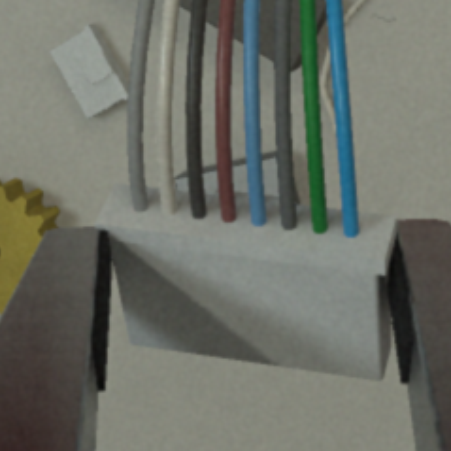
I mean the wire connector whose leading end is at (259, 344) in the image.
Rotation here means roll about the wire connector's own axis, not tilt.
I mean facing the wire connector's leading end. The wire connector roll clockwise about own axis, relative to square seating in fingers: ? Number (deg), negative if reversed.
-17
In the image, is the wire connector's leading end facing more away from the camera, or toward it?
Away
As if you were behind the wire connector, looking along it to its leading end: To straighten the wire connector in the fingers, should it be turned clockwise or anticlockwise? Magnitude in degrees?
Anticlockwise, 17 degrees
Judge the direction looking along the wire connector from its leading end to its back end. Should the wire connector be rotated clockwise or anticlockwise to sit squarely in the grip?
Clockwise
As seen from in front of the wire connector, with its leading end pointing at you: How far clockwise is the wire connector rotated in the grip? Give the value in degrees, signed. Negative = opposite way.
-17
